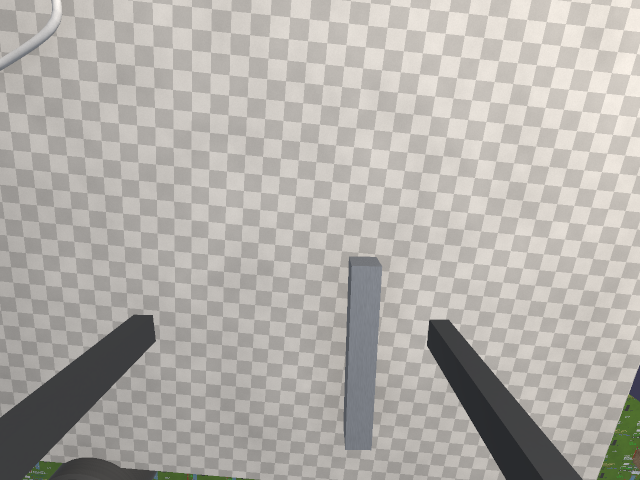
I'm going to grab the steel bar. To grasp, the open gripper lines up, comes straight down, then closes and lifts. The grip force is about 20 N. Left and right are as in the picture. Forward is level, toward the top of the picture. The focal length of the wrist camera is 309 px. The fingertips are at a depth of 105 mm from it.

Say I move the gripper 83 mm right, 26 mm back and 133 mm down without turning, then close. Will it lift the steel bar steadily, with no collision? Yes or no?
No

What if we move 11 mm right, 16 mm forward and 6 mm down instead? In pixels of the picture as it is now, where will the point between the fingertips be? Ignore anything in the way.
(322, 278)

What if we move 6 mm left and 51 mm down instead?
(290, 278)

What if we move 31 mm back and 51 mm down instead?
(302, 333)

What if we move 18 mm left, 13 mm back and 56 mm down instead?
(269, 297)

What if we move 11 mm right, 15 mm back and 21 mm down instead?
(324, 337)

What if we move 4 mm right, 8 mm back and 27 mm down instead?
(307, 315)

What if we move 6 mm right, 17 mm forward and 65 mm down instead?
(314, 239)

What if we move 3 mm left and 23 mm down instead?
(290, 301)
